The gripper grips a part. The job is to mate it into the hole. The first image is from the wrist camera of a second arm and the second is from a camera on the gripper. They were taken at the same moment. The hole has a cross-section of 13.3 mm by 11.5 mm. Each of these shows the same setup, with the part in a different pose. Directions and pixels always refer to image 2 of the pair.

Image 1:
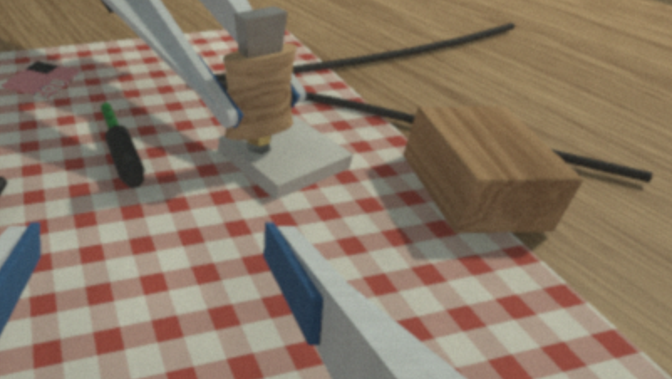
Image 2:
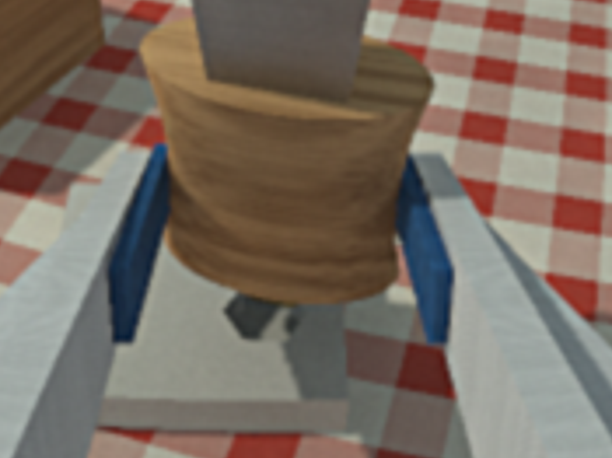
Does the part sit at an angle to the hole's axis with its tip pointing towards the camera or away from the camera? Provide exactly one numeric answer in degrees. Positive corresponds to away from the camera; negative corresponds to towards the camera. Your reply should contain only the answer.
8
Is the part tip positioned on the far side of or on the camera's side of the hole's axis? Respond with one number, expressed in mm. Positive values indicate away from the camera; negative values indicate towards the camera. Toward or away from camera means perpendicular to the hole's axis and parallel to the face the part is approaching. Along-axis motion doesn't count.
2.1
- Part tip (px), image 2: (280, 275)
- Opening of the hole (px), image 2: (265, 310)
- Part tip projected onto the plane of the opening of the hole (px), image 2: (280, 300)

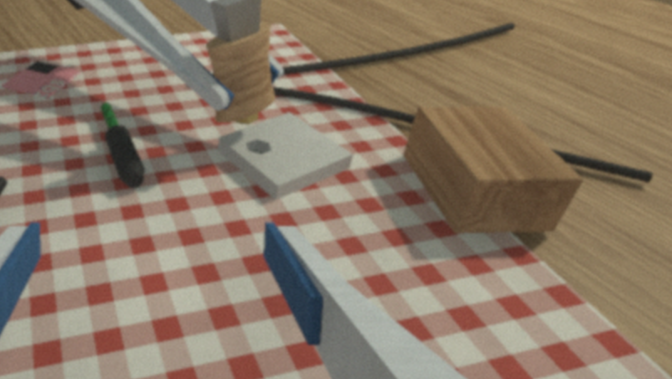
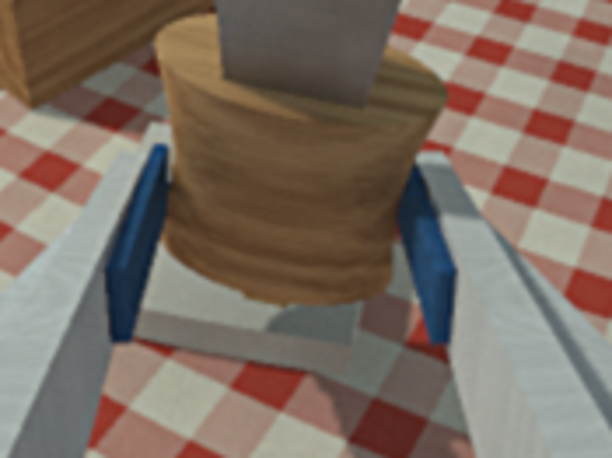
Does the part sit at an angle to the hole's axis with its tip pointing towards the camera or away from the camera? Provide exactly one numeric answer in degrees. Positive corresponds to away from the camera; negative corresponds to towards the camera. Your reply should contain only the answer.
8
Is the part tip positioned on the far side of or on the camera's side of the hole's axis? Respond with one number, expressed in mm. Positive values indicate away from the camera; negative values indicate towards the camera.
-12.2
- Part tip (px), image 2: (272, 274)
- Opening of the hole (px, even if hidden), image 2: (296, 255)
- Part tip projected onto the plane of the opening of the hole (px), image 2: (272, 311)
